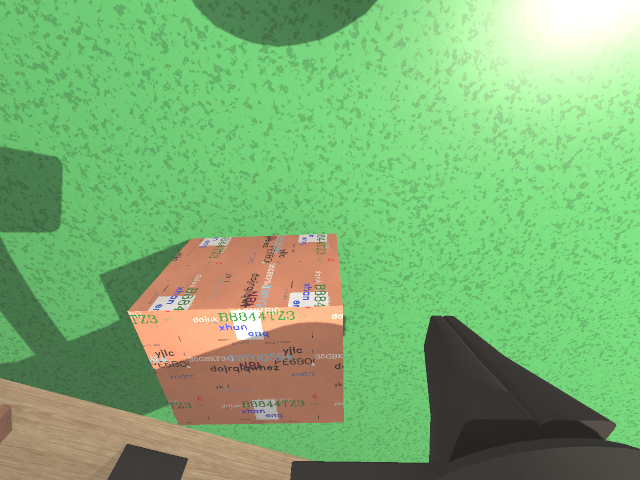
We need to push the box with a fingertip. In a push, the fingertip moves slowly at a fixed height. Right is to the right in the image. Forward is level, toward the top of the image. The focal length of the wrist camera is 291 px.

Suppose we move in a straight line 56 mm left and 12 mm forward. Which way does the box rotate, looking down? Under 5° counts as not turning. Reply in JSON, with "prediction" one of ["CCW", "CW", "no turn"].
{"prediction": "CCW"}
